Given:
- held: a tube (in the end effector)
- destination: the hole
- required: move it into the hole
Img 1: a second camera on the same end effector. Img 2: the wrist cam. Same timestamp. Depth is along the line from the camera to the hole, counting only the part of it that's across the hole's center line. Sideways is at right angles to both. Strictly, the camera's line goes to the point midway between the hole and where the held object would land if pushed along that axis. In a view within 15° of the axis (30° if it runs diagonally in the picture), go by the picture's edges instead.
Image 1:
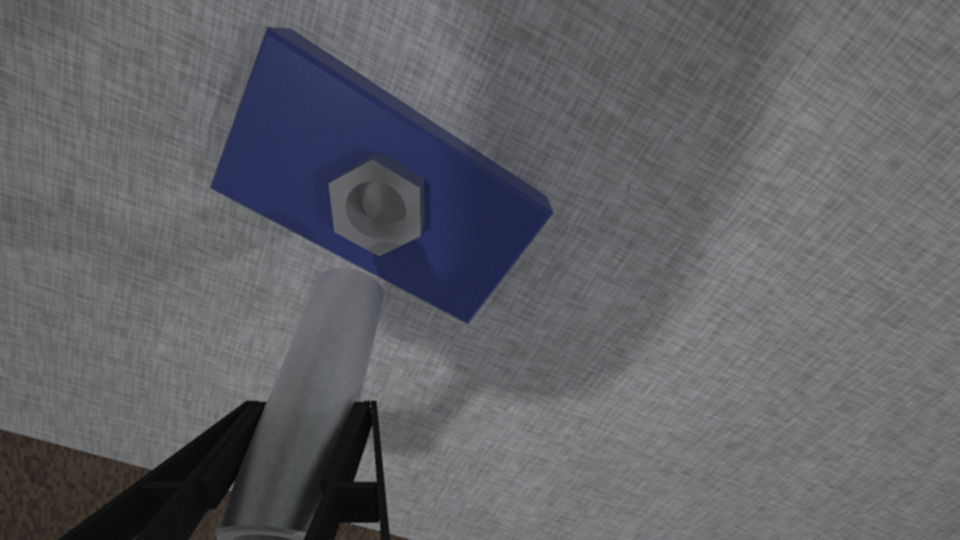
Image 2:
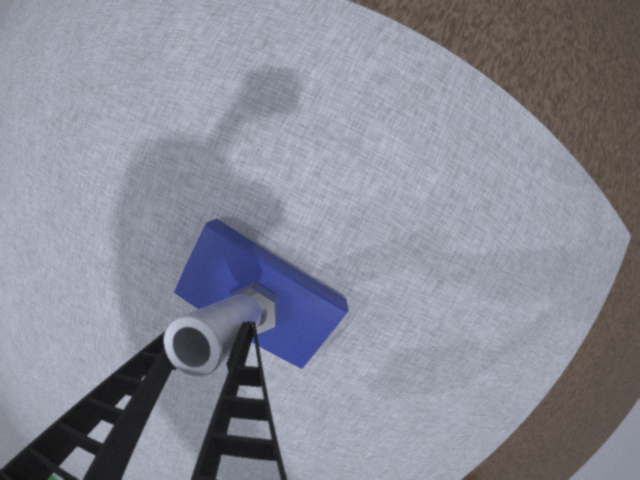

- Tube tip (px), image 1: (350, 291)
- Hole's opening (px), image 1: (376, 210)
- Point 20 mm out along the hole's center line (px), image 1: (362, 232)
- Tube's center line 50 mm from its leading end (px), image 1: (297, 458)
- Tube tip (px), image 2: (242, 313)
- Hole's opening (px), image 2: (251, 313)
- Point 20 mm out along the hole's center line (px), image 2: (244, 328)
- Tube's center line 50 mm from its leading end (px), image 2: (209, 335)
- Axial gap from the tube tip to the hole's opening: 30 mm
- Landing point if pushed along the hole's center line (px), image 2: (254, 292)
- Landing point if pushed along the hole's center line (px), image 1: (371, 250)
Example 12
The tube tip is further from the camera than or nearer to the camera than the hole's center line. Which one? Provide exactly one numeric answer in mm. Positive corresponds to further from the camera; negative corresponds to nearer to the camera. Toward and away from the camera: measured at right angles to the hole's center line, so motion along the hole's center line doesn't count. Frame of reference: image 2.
-15
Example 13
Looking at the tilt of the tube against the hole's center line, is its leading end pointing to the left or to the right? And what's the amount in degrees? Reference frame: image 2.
Right, 7°
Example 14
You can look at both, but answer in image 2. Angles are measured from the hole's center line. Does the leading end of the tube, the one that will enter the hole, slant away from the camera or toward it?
away
